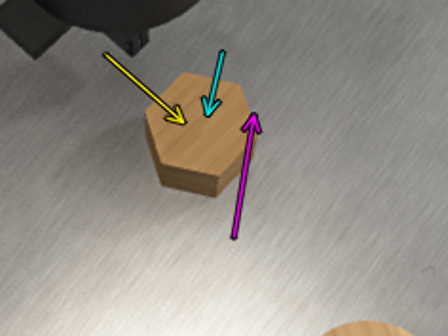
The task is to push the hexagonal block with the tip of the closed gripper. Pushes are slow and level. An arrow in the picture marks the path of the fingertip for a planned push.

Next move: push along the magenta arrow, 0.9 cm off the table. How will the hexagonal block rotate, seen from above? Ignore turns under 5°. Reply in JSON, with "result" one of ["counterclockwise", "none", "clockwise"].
{"result": "counterclockwise"}
